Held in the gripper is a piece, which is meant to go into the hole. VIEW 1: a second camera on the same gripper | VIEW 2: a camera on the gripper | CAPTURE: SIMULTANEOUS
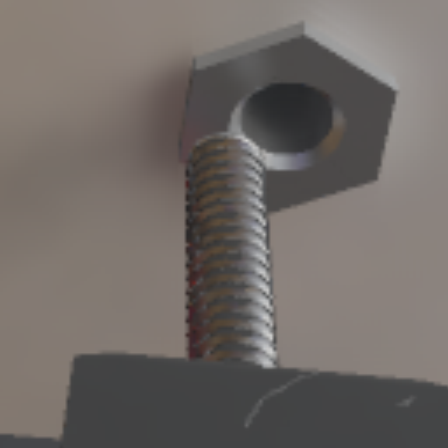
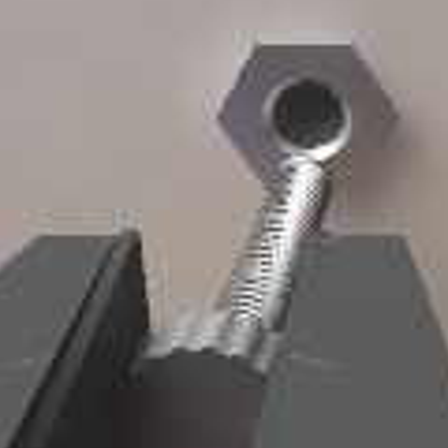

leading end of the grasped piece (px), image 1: [225, 161]
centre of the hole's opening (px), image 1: [287, 126]
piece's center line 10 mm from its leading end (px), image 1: [229, 284]
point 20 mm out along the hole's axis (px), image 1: [304, 396]
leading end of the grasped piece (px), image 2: [305, 182]
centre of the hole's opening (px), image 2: [307, 119]
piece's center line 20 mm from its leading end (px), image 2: [257, 300]
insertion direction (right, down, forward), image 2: [0.00, -0.47, 0.88]
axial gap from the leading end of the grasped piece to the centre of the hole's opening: 3.5 mm
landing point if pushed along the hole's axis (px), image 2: [310, 164]
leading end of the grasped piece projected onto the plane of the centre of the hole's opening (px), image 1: [224, 120]

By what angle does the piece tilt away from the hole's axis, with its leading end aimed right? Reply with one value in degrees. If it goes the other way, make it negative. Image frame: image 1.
-1

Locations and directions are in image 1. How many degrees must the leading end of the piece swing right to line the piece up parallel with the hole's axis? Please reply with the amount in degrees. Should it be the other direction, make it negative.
1

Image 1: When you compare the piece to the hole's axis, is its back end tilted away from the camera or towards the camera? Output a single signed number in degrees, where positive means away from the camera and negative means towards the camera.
-3

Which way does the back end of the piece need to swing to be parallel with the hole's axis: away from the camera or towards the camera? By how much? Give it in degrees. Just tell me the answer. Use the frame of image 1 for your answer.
3 degrees away

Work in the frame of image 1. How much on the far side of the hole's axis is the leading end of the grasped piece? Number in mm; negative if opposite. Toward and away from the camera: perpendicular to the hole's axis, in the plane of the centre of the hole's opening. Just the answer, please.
-0.7

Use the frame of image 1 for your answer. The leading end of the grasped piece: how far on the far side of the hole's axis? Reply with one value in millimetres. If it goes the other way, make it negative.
-0.7
